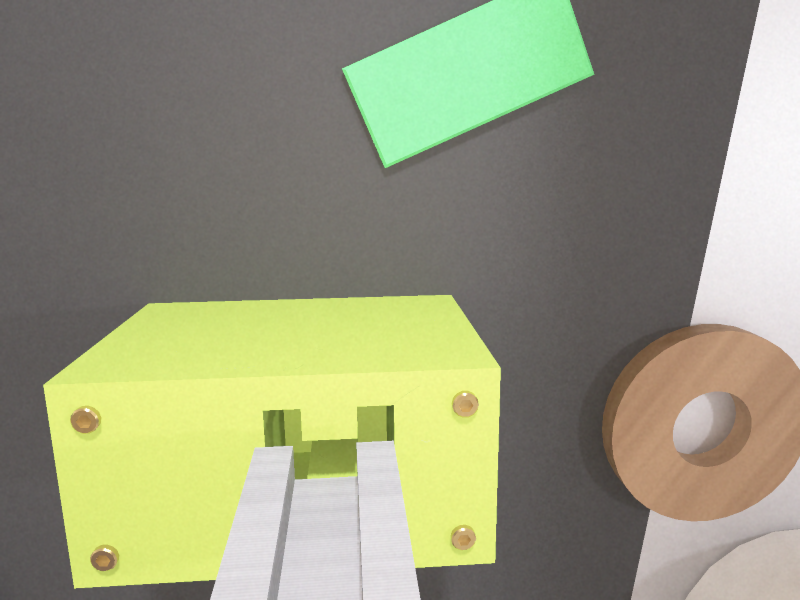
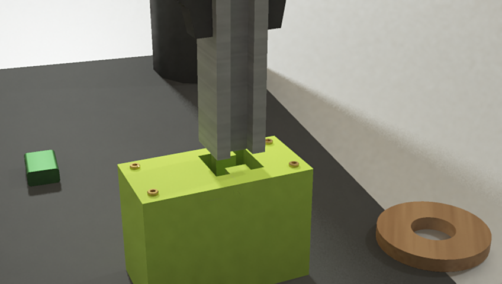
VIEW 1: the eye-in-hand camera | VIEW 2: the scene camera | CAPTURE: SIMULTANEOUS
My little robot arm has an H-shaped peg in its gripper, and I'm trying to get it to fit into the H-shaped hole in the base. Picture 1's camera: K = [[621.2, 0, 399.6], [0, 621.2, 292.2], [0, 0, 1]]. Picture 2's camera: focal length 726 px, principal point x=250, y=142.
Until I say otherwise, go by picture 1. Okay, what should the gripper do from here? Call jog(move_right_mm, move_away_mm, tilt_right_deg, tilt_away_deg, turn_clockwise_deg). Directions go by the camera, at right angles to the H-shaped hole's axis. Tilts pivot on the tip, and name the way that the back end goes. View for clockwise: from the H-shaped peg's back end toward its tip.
jog(0.2, -2.1, -1, 0, 0)
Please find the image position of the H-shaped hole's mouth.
x=331, y=467
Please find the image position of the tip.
x=327, y=505
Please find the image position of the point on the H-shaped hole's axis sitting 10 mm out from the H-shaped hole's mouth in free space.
x=328, y=502
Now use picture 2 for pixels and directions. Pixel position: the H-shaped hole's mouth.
x=230, y=161
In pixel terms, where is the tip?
x=231, y=146
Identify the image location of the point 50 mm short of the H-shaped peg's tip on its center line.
x=231, y=18
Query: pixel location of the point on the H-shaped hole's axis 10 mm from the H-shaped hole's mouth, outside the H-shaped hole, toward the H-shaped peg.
x=230, y=138
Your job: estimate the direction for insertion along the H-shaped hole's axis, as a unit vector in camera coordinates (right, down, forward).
[0.00, 0.91, 0.41]
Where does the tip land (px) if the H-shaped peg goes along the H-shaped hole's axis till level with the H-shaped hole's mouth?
x=231, y=163
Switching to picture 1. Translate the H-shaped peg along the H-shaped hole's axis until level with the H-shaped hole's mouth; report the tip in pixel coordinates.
x=329, y=479
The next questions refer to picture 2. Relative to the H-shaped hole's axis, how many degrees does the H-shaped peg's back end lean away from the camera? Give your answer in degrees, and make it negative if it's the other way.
0
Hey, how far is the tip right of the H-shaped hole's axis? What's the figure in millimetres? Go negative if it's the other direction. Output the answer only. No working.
0.4
